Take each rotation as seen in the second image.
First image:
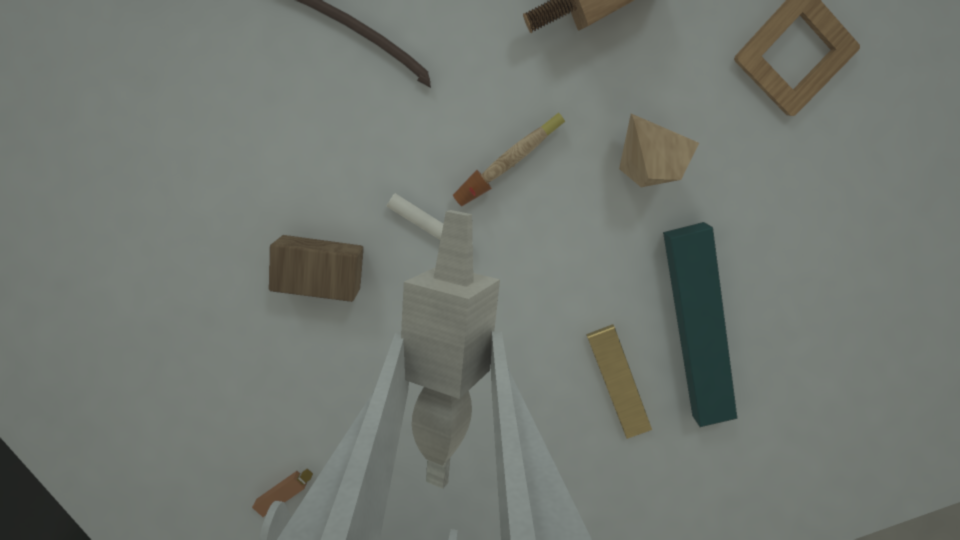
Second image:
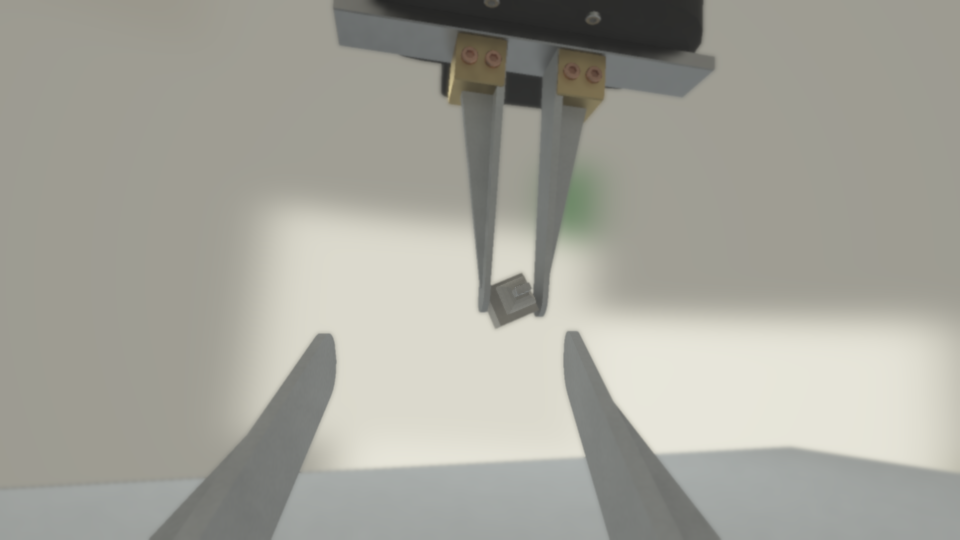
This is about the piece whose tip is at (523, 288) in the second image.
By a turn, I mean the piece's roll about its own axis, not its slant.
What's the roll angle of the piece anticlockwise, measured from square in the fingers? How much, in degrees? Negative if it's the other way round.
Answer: 27
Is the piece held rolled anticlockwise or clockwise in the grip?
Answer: anticlockwise
